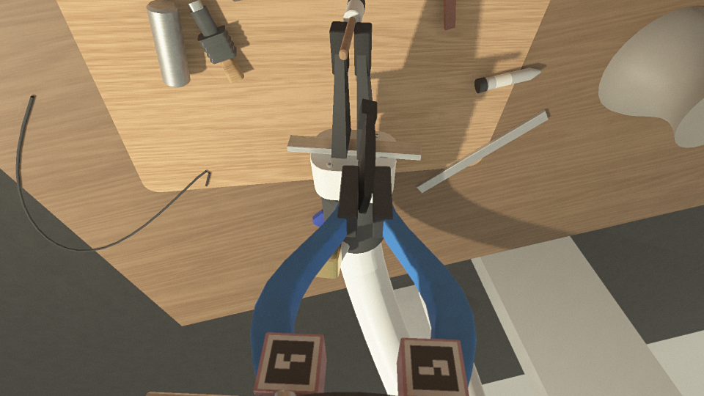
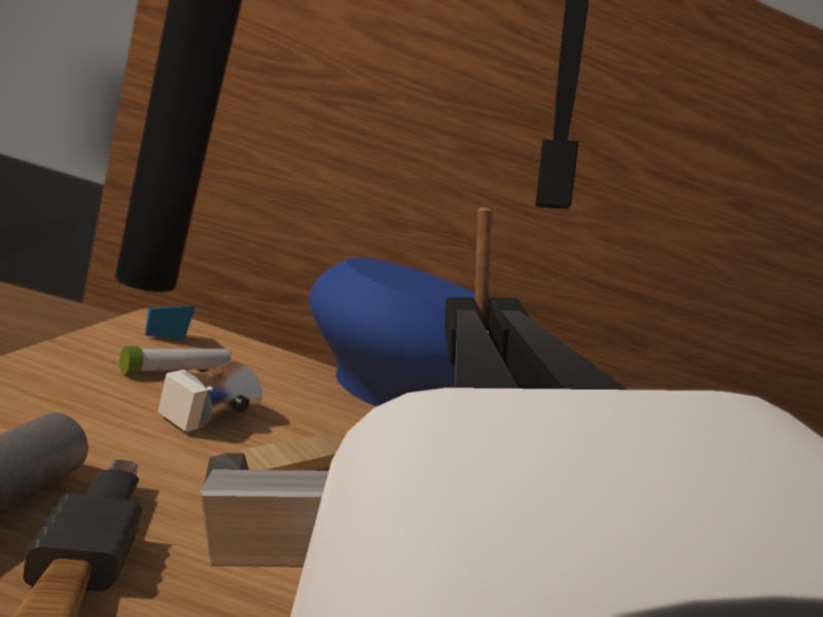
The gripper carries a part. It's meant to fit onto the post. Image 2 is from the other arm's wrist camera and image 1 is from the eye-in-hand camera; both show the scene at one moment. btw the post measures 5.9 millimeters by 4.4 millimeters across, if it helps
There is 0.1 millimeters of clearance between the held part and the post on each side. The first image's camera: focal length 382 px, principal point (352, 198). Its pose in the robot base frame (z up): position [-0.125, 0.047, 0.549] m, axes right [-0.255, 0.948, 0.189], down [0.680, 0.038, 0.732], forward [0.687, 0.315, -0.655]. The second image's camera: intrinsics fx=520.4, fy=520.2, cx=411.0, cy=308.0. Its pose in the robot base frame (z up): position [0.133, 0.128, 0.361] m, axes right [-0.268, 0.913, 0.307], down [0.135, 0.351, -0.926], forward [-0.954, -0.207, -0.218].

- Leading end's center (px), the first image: (367, 107)
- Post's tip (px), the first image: (343, 55)
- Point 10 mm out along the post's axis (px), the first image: (340, 65)
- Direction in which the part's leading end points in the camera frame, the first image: [0.04, -0.69, 0.73]
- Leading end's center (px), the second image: (552, 207)
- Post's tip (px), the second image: (485, 208)
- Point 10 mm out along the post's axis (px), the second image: (486, 175)
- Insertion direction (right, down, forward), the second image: [-0.01, 0.98, 0.22]
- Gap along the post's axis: 1 mm
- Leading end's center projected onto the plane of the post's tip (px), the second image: (552, 212)
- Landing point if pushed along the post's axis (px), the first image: (367, 106)
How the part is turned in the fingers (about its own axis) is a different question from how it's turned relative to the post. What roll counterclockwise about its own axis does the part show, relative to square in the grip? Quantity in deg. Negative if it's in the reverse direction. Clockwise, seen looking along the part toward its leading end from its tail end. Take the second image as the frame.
-13
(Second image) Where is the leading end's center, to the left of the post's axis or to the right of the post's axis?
Right
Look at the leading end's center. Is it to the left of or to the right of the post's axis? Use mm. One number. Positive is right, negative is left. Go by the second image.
19
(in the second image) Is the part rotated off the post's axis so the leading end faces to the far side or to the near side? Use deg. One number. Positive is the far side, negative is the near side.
-5
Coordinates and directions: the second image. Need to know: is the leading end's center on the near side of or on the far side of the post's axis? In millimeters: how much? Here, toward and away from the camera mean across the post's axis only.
28 mm to the near side
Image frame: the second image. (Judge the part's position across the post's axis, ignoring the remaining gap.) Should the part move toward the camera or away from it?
away
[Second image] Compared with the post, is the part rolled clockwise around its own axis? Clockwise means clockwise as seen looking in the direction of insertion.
Yes
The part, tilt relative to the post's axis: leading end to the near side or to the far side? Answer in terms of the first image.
Far side
